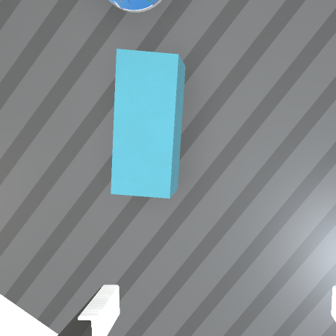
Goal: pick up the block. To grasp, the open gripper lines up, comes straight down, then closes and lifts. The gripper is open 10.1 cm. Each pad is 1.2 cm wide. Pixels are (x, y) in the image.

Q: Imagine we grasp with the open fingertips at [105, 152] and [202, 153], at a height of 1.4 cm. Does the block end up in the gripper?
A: Yes.
